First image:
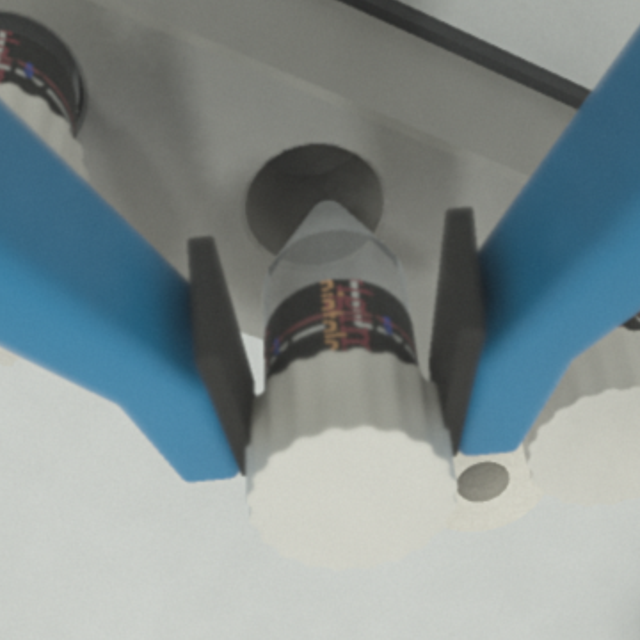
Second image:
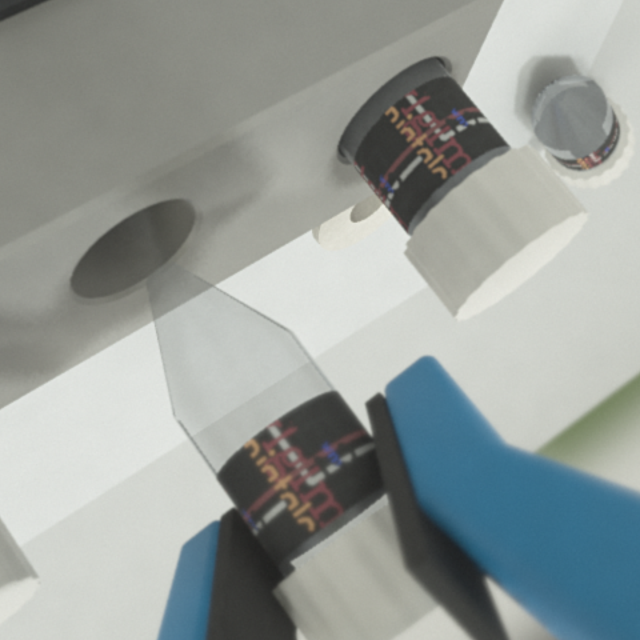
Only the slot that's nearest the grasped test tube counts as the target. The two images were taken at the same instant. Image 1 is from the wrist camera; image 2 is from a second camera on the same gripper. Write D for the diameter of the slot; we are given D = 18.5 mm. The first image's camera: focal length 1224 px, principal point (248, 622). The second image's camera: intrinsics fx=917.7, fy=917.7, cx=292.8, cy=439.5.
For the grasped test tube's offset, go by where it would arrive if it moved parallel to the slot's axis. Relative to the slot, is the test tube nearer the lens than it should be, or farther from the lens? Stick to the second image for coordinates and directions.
Nearer

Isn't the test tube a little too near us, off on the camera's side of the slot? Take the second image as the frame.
Yes

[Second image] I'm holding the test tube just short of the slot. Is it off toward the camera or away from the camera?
It's off toward the camera.

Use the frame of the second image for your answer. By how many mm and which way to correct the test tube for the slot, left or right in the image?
0.9 mm left

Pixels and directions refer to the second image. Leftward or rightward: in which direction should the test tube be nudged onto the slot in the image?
Leftward
